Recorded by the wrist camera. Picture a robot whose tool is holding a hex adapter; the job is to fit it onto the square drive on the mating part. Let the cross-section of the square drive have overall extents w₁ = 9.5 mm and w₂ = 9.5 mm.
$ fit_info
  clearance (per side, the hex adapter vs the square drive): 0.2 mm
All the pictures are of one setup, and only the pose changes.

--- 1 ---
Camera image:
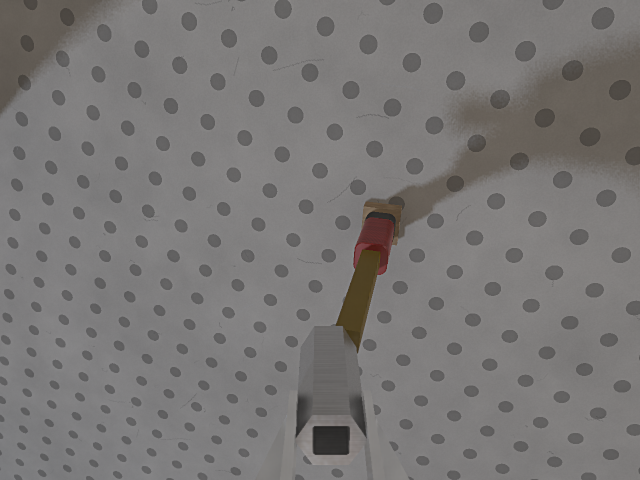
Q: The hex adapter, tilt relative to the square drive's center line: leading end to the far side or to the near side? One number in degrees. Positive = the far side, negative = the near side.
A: +5.3

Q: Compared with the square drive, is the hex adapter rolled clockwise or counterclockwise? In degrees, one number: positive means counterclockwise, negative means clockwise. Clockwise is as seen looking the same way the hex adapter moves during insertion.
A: +3.1

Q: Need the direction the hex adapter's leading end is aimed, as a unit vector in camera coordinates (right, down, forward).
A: [0.00, -0.35, 0.94]

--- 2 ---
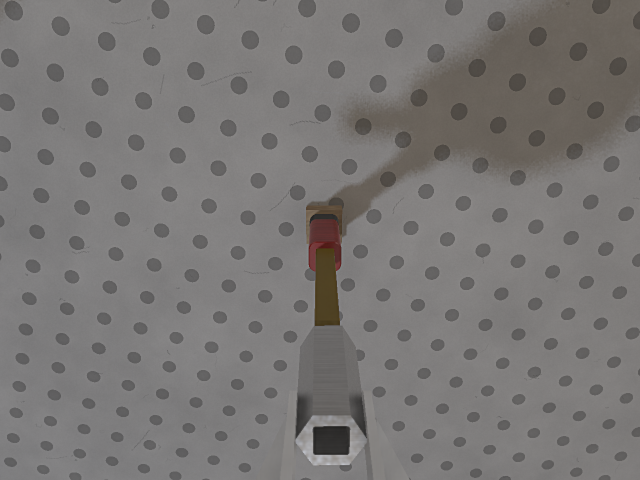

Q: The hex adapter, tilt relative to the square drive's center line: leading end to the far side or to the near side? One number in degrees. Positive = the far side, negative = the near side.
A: -0.2

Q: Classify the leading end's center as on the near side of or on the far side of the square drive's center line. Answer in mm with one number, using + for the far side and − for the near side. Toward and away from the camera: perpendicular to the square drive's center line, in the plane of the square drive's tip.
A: -0.1

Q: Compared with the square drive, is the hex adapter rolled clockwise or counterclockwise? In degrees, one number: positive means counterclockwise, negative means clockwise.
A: 0.0

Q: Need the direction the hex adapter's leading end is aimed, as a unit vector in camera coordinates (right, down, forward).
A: [0.00, -0.36, 0.93]

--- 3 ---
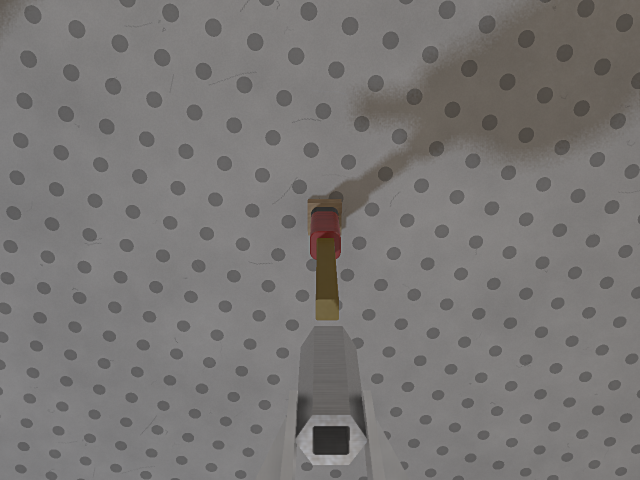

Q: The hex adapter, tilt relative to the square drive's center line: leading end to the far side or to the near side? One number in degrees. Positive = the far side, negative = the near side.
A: 0.0

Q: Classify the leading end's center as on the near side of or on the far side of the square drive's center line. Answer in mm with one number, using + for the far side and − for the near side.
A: 0.0

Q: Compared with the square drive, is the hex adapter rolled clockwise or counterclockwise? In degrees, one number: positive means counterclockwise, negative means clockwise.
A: 0.0

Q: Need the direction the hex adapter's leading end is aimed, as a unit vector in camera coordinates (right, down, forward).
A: [0.00, -0.35, 0.94]

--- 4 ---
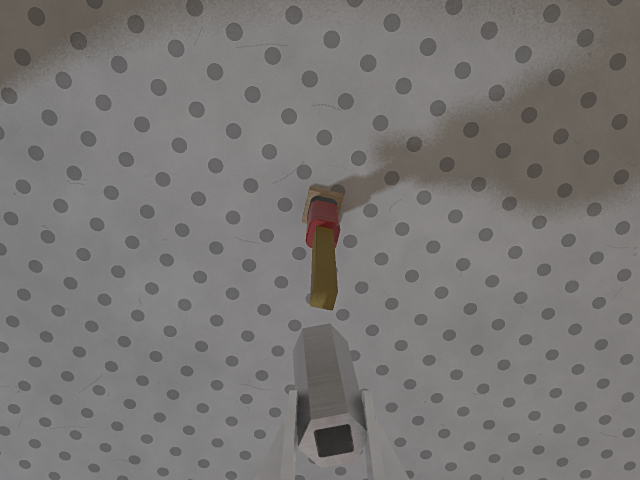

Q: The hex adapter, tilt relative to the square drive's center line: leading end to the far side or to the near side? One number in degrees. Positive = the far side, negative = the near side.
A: -0.9

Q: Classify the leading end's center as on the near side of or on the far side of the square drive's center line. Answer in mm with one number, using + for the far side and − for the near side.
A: +7.0

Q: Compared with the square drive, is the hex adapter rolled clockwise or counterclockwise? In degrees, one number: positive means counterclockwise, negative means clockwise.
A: +21.7

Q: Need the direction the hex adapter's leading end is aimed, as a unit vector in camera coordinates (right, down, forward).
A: [-0.08, -0.37, 0.93]

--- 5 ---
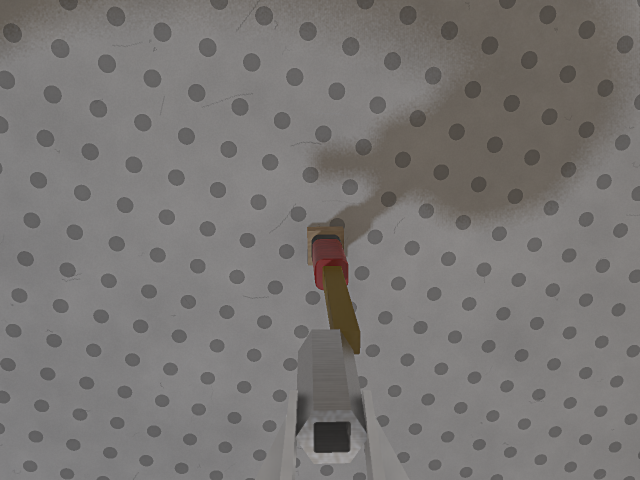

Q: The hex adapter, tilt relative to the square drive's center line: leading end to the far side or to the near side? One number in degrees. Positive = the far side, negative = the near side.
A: -1.2

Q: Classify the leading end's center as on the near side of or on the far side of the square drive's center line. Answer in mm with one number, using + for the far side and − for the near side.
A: +0.4

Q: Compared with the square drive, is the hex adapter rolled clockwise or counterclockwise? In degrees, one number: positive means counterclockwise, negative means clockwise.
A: 0.0

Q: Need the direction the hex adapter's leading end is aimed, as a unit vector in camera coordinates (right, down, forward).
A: [-0.03, -0.30, 0.95]

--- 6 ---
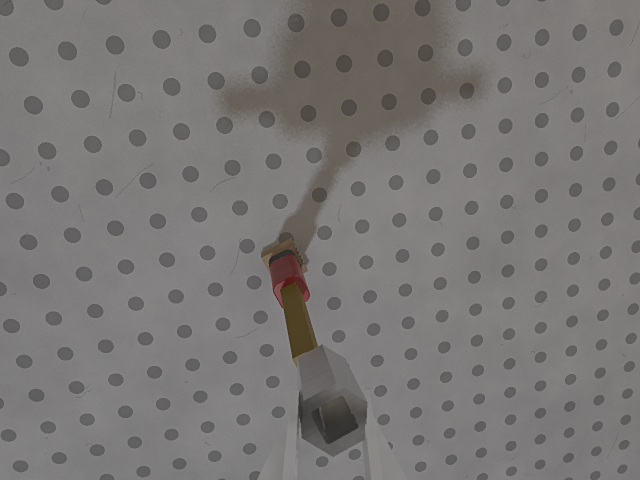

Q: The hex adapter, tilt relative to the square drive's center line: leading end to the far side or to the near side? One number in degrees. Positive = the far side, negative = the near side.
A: +15.6

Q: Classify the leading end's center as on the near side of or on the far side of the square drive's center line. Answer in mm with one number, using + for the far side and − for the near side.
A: -3.2

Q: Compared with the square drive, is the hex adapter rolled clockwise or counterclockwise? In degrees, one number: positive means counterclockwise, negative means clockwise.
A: 0.0

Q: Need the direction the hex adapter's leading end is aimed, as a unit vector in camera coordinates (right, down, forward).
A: [-0.08, -0.01, 1.00]

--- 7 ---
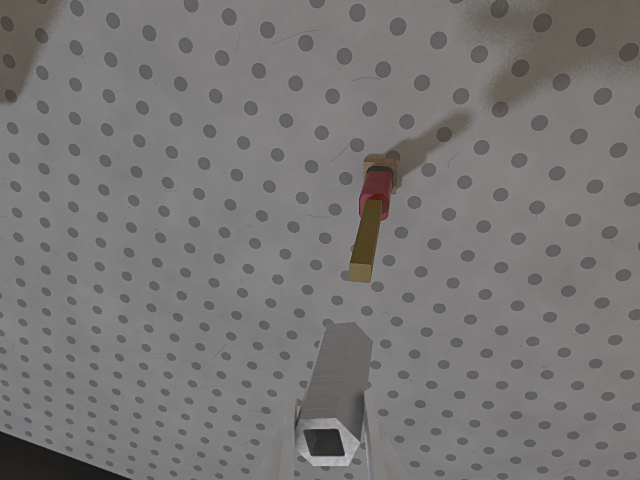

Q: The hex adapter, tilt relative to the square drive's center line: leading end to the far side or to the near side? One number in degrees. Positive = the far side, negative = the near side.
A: +3.7

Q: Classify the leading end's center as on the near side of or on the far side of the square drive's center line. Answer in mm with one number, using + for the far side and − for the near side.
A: 0.0

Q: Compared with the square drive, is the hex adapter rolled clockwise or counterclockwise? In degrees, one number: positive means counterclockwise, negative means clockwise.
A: +11.6

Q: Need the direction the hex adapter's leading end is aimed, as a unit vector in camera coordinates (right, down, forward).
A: [0.18, -0.41, 0.90]

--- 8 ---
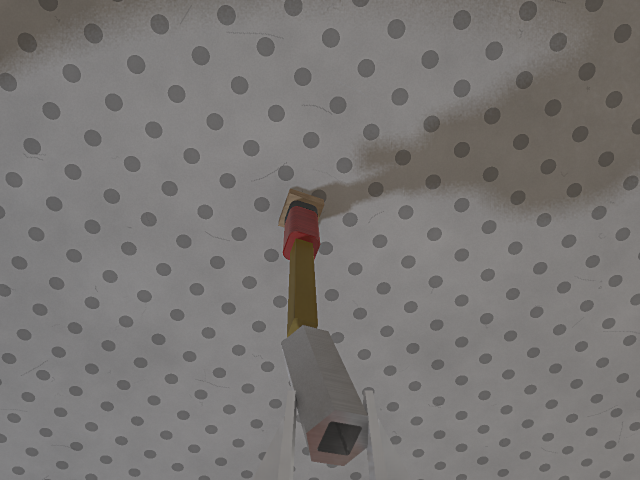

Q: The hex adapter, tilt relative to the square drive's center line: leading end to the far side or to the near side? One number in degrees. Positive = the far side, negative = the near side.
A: +4.2

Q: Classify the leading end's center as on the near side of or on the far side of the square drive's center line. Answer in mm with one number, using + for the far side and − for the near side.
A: +0.4

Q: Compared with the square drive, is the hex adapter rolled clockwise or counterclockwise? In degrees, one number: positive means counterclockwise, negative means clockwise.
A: -2.7

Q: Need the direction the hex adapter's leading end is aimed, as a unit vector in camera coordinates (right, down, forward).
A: [-0.22, -0.33, 0.92]
